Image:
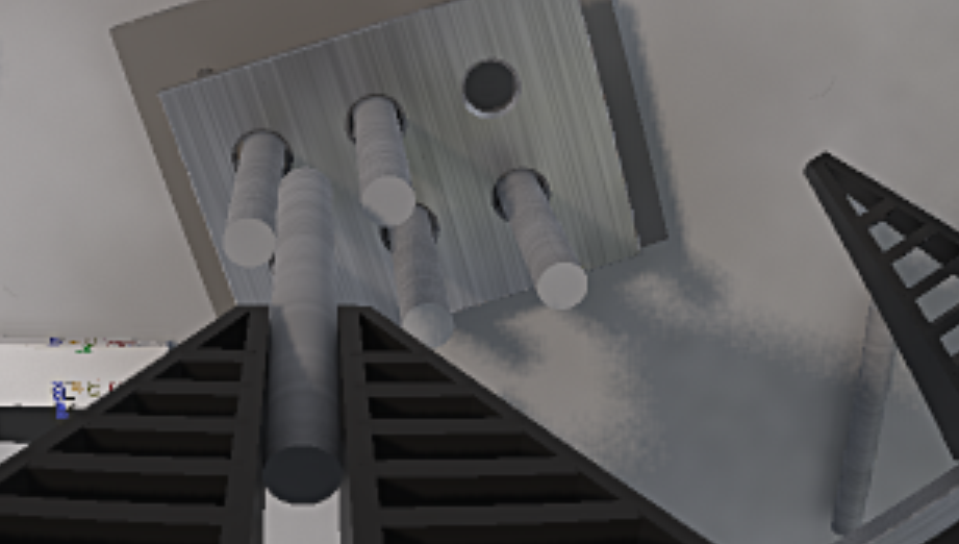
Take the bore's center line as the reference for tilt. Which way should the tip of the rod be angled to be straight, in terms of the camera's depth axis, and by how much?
Away from the camera, 6°
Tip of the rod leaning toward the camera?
Yes
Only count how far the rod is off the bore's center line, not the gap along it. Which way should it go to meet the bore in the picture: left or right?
Right
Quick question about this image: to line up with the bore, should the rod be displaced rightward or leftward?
It should be displaced rightward.
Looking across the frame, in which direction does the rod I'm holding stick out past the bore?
To the left.
